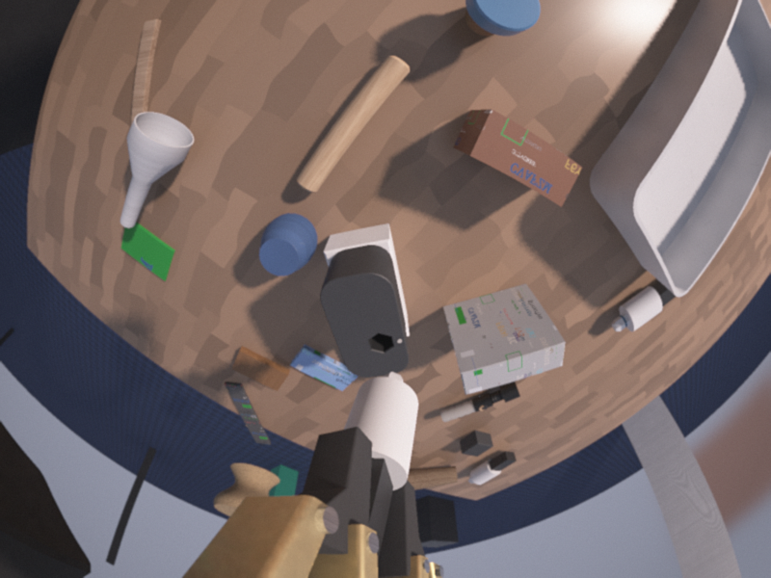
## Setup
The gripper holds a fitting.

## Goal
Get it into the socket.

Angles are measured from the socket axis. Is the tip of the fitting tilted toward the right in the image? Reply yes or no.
yes

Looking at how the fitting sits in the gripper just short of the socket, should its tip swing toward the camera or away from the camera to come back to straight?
Its tip should swing 9° toward the camera.

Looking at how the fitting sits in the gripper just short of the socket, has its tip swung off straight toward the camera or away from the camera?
Its tip has swung 9° away from the camera.

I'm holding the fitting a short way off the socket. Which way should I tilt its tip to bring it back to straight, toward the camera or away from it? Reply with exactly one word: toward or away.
toward

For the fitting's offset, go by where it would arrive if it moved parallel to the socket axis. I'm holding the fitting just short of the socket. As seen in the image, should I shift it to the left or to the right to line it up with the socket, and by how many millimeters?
To the left, 4.8 mm

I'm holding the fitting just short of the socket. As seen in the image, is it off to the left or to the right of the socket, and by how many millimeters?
To the right, 4.8 mm

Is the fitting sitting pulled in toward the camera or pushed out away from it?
Pulled in toward the camera, 1.1 mm.
